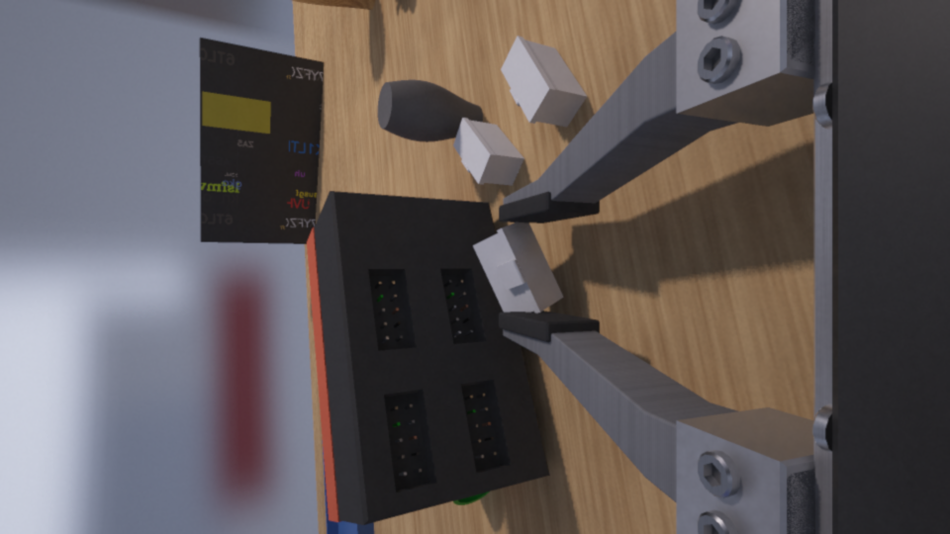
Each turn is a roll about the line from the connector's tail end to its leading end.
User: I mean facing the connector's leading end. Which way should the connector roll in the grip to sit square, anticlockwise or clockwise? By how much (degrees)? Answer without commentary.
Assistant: anticlockwise, 20°
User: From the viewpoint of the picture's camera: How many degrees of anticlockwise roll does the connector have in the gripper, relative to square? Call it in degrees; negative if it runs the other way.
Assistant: 20
